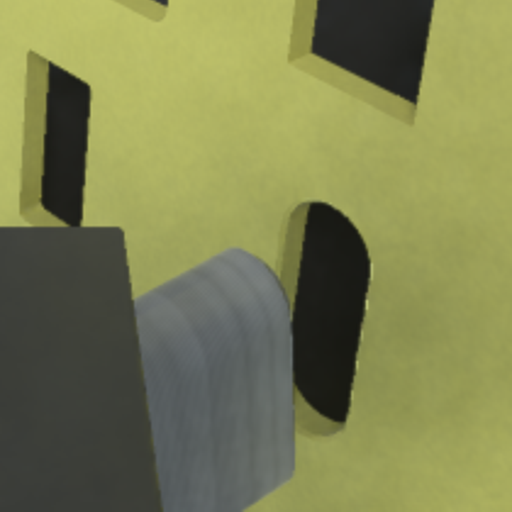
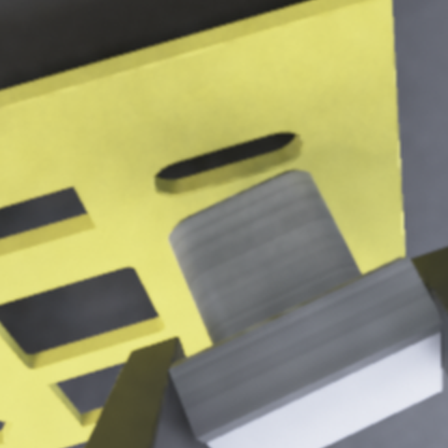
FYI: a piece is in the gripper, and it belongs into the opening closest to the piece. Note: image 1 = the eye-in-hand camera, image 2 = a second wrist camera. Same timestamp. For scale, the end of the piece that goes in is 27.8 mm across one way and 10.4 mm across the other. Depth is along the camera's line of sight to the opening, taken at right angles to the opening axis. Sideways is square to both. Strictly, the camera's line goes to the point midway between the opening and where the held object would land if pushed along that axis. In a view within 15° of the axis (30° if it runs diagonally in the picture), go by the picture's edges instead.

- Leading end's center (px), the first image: (265, 362)
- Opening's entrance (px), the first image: (314, 322)
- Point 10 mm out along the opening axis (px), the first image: (250, 361)
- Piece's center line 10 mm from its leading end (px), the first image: (187, 408)
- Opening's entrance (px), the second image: (229, 165)
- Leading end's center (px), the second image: (237, 203)
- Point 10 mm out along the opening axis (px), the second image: (242, 210)
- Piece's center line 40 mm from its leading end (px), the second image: (334, 410)
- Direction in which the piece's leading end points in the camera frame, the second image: [-0.39, -0.80, 0.46]
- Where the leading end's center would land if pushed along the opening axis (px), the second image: (226, 162)
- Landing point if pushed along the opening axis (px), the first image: (324, 325)

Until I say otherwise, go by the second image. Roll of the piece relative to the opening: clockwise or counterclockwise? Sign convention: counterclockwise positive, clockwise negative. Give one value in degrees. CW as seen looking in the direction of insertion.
4

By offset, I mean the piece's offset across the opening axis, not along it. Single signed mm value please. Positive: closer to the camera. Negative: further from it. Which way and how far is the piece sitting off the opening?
1

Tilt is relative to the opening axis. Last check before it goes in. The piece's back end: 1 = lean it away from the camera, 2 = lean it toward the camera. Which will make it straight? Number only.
2

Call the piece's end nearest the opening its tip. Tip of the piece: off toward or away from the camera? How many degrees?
Toward, 7°
